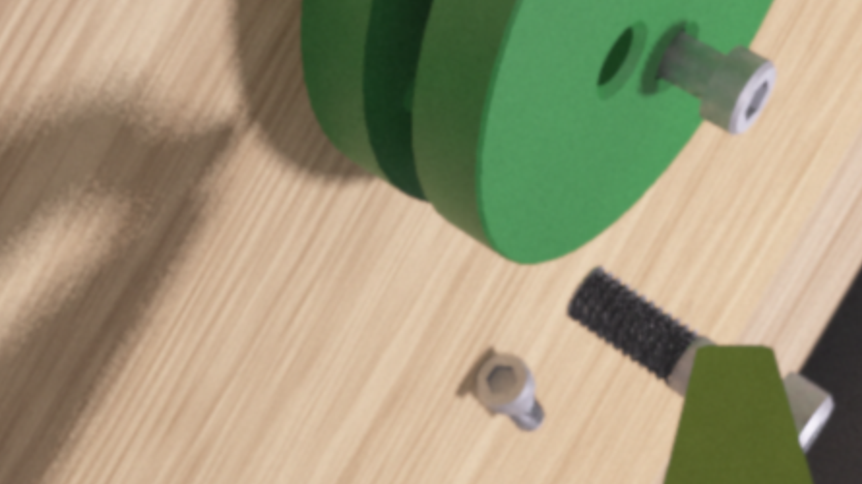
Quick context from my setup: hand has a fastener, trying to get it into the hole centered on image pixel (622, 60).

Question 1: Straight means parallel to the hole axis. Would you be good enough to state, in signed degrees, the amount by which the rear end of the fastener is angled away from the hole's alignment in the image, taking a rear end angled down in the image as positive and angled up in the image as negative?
+2°

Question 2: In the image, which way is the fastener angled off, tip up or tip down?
Tip up

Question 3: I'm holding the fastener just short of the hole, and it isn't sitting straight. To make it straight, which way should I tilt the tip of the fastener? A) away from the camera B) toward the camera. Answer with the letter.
A

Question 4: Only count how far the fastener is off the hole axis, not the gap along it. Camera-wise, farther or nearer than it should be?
Nearer

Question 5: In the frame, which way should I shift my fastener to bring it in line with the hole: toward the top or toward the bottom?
top

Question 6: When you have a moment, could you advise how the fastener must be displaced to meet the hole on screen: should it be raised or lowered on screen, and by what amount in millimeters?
Raised, 21 mm
